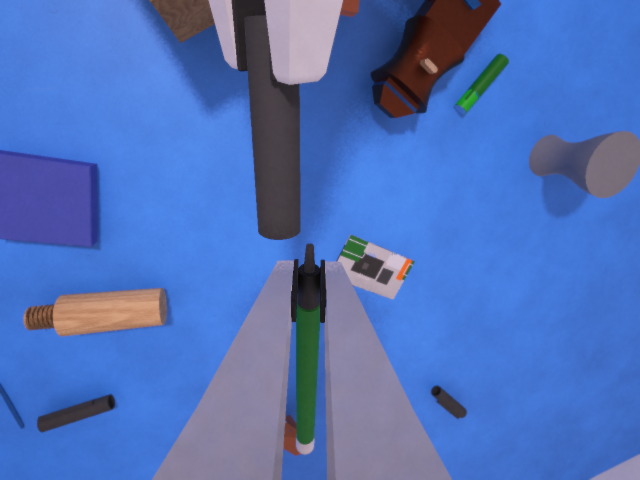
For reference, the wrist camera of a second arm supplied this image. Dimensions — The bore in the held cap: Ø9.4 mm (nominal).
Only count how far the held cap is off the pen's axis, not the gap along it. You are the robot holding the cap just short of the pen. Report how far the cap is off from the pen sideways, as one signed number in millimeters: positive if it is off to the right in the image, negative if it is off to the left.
-9.0 mm
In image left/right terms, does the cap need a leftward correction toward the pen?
No
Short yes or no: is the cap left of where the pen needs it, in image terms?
Yes
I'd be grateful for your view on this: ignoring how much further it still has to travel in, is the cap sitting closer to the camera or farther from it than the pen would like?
closer
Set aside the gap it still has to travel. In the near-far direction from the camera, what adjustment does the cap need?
Move it farther from the camera.
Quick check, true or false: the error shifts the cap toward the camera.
True
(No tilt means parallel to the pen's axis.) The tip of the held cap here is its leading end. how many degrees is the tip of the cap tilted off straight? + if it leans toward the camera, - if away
+8°
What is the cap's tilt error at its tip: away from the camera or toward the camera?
The tip is off by 8° toward the camera.
